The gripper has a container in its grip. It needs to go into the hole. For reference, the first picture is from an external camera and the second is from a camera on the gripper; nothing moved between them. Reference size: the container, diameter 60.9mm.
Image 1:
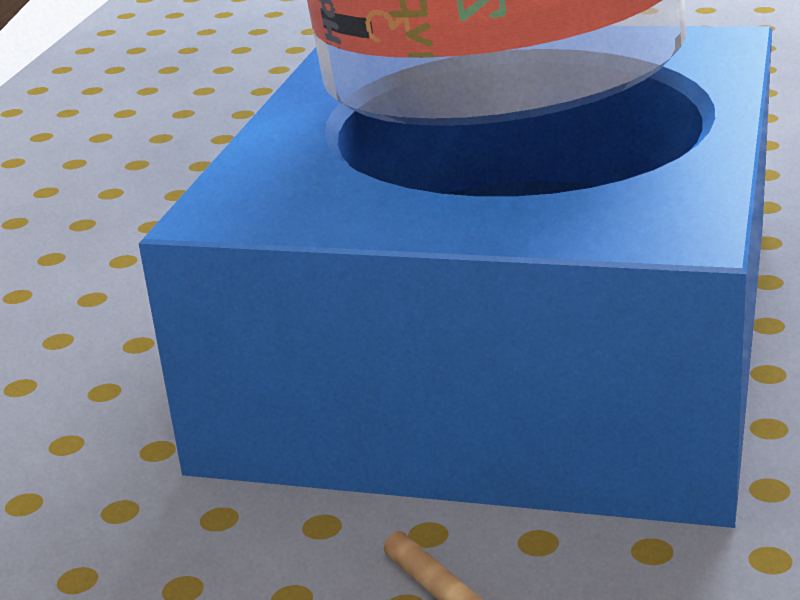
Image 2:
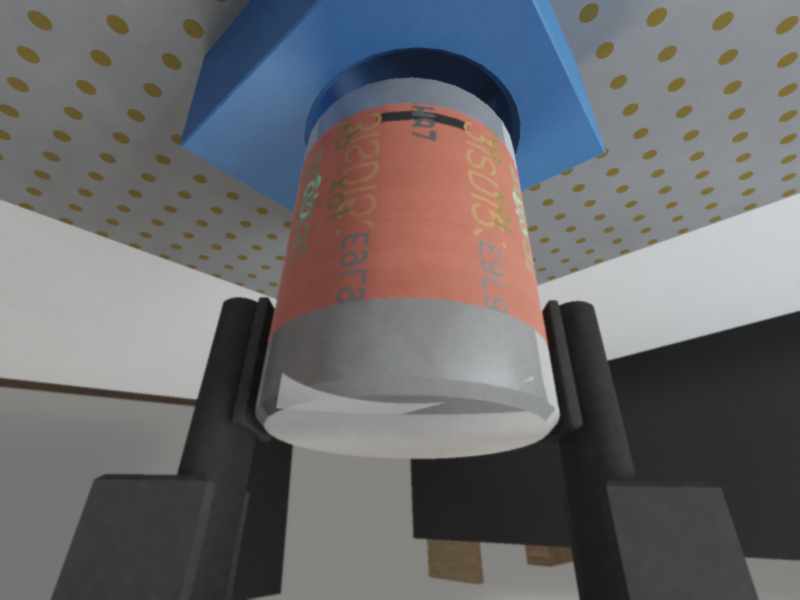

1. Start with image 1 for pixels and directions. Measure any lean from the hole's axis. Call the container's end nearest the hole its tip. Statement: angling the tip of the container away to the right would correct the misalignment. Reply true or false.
false

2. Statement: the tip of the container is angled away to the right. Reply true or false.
true

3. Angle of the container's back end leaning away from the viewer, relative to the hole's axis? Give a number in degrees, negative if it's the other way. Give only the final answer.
1

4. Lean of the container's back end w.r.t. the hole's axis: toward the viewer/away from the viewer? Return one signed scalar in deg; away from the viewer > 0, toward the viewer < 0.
1
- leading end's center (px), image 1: (503, 61)
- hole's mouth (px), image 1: (517, 114)
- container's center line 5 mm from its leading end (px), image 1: (499, 32)
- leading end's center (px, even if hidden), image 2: (409, 172)
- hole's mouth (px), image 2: (412, 152)
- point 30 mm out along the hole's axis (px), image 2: (416, 230)
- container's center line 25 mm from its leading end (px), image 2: (408, 237)
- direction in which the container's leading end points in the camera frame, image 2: [0.01, -0.87, 0.50]
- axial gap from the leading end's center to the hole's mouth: 10 mm
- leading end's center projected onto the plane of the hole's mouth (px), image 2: (408, 148)
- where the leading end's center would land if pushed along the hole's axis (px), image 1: (506, 114)
